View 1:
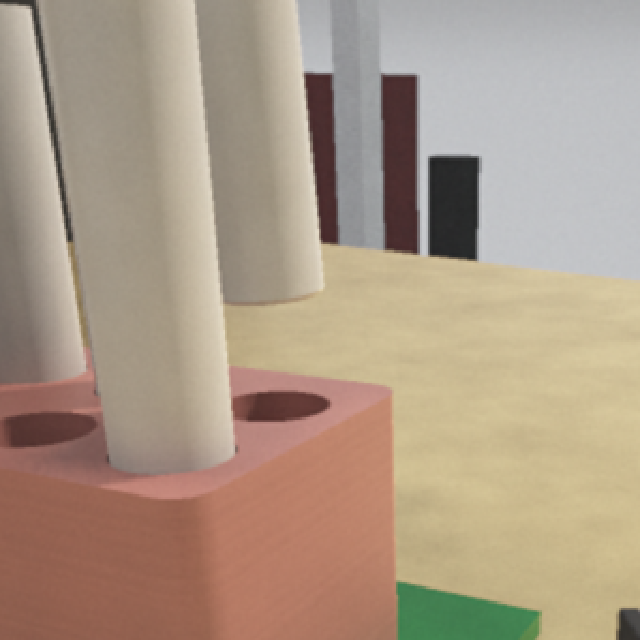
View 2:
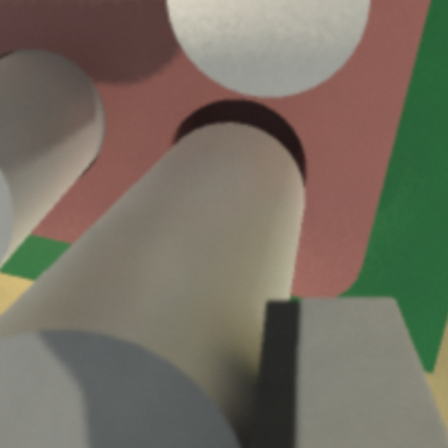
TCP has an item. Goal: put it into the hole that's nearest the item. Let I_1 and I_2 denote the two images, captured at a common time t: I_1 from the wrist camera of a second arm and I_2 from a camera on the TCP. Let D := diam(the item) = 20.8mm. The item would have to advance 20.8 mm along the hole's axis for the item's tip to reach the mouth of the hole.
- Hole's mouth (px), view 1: (274, 405)
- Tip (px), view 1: (268, 295)
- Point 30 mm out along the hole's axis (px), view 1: (263, 244)
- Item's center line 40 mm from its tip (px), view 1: (238, 52)
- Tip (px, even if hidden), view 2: (229, 197)
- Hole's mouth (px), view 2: (235, 169)
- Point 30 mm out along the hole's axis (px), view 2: (223, 208)
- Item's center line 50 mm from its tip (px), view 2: (195, 263)
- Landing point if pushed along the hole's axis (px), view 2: (237, 171)
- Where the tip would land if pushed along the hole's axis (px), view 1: (276, 405)
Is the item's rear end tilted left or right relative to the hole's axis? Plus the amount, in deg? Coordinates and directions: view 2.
Left, 0.9°
